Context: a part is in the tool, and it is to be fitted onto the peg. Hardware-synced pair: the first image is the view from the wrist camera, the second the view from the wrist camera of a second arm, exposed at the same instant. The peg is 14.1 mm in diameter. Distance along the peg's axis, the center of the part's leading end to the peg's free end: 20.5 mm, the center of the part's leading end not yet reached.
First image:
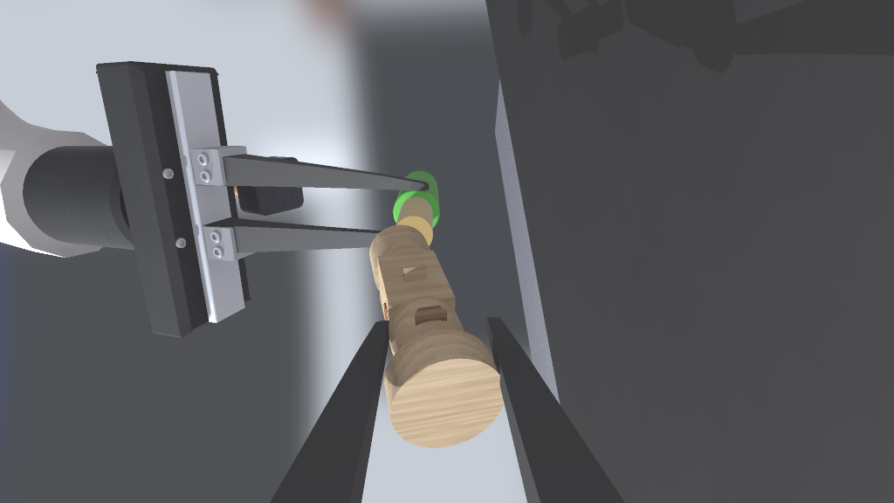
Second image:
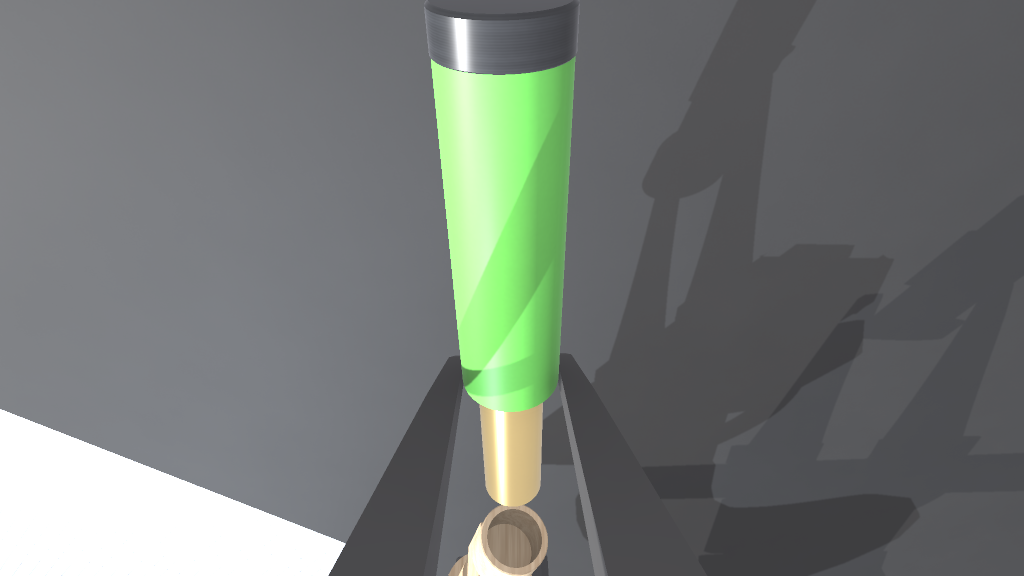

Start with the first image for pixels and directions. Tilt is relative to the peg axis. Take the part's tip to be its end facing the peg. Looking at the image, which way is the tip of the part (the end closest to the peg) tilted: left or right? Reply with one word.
left
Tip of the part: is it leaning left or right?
Left.
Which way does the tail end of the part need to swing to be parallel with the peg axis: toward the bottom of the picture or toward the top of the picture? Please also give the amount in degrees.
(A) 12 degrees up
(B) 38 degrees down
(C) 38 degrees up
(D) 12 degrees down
A
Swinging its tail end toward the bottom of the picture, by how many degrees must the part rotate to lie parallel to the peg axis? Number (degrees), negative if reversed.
-12
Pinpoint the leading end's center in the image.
(398, 251)
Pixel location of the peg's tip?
(413, 235)
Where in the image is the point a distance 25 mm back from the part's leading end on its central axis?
(412, 292)
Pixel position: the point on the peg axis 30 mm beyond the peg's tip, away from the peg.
(409, 259)
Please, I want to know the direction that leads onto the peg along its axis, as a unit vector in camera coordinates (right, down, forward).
[-0.03, -0.28, 0.96]
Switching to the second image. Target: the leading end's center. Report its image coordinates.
(514, 537)
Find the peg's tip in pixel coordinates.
(513, 481)
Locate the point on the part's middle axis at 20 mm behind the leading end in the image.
(501, 557)
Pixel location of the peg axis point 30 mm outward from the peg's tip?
(514, 541)
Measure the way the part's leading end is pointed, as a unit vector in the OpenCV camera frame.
[0.20, -0.63, -0.75]
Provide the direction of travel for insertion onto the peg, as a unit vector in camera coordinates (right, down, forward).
[-0.01, -0.79, -0.62]
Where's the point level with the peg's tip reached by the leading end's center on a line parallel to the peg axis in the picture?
(513, 495)
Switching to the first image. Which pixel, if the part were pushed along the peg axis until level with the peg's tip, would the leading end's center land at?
(402, 235)
